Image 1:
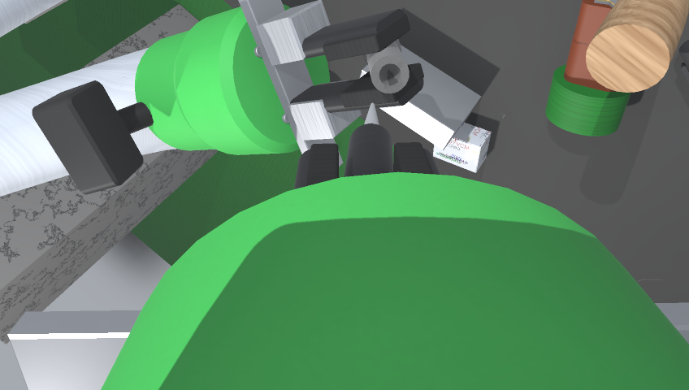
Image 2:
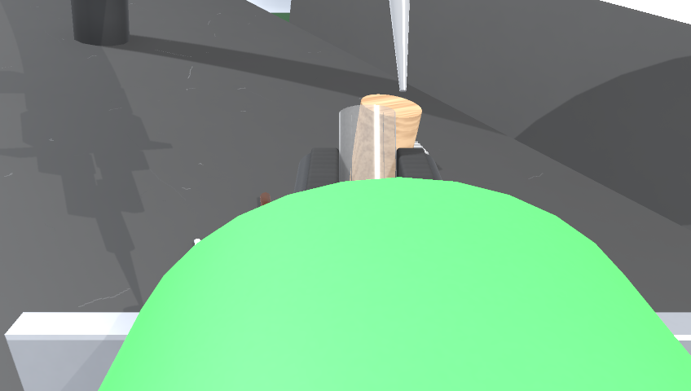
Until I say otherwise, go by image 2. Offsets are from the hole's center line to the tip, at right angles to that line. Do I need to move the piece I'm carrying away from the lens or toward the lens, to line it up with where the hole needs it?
I need to move it away from the lens.
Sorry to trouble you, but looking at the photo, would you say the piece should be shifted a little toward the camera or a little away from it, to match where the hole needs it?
away
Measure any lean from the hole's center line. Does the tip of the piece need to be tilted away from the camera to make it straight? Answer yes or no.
no
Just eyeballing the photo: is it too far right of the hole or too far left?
It's too far right.
